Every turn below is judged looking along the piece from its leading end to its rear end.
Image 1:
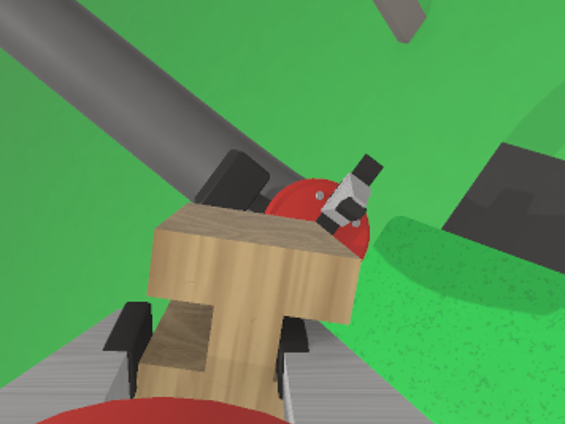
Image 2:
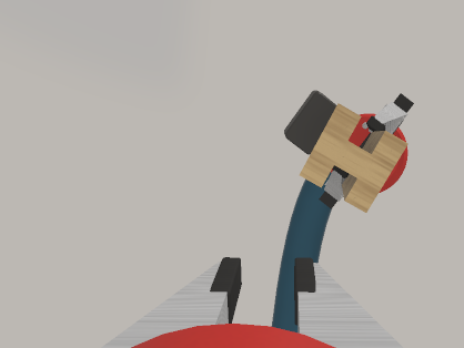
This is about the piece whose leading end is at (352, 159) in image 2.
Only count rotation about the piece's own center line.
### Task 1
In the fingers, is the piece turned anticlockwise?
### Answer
Yes

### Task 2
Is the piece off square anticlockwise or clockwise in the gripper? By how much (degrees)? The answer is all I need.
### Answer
8.1° anticlockwise

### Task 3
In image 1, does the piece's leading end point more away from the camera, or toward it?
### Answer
Away
